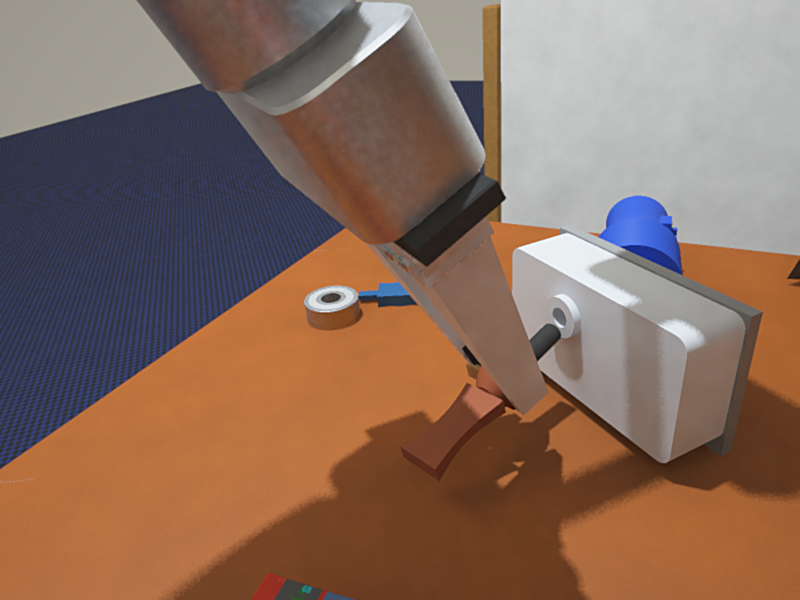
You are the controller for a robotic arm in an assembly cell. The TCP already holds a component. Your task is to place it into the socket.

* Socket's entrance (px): x=559, y=317
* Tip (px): x=553, y=331
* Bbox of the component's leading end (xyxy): [544, 323, 561, 339]
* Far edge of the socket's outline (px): x=553, y=319
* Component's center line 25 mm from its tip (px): x=513, y=369
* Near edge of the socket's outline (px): x=565, y=315
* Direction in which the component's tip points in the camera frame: [0.70, -0.55, 0.46]
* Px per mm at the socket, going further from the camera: 1.5
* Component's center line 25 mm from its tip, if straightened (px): x=499, y=350
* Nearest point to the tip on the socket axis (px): x=553, y=319
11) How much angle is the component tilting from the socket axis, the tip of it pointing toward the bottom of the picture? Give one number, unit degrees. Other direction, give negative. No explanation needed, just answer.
-20
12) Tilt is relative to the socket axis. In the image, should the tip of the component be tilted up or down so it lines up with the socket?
down
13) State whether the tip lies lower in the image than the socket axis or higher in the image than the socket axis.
Lower
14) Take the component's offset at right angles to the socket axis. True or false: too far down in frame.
True
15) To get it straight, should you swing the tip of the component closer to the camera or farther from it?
closer
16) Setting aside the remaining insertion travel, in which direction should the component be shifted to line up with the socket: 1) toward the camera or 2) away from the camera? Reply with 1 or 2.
1
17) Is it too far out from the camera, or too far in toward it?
Too far out from the camera, 3.2 mm.
